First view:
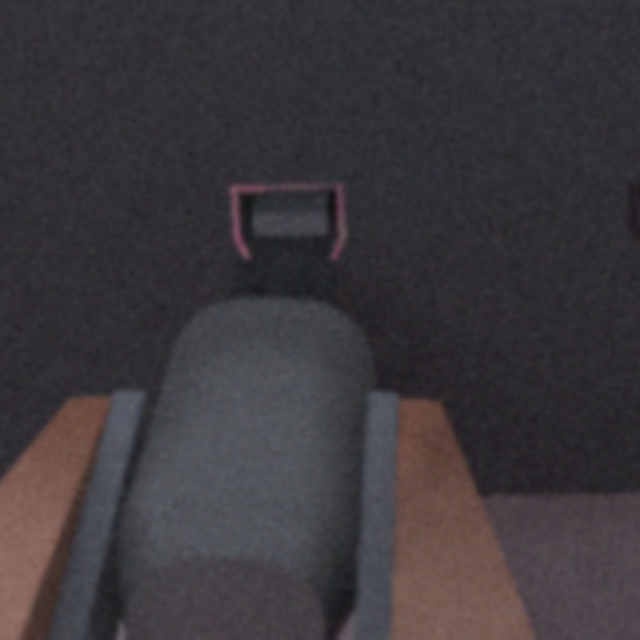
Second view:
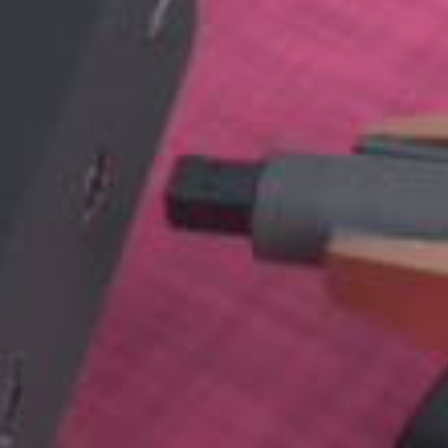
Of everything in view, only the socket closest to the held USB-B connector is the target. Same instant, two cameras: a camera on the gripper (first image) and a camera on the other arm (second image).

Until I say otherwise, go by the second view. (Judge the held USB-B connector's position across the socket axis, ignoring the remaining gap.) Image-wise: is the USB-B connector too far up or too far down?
Too far up

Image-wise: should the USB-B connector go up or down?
Down

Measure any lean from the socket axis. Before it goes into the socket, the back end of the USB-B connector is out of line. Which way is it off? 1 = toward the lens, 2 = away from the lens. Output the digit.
1

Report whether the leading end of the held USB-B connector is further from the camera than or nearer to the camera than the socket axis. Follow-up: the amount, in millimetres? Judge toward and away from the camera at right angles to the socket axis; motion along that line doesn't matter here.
0 mm

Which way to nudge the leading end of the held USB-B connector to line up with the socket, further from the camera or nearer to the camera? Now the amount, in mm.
0 mm

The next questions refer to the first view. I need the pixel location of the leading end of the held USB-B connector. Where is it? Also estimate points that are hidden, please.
[288, 298]

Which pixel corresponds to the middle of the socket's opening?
[289, 229]

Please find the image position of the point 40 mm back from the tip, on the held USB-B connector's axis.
[227, 623]

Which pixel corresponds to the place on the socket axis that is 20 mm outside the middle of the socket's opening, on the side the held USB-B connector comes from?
[267, 374]

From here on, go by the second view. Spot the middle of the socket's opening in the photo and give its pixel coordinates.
[94, 184]

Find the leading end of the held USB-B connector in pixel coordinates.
[172, 194]

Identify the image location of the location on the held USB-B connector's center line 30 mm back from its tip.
[400, 218]

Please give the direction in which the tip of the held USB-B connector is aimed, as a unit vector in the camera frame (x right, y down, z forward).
[-0.95, -0.10, 0.28]

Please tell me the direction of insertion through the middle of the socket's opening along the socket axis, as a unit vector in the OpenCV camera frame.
[-0.96, -0.19, 0.19]

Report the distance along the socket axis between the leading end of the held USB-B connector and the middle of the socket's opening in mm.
10 mm

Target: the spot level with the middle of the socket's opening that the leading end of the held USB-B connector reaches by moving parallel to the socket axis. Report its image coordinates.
[96, 179]

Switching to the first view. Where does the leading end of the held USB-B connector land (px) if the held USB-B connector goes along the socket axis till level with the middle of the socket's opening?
[298, 228]
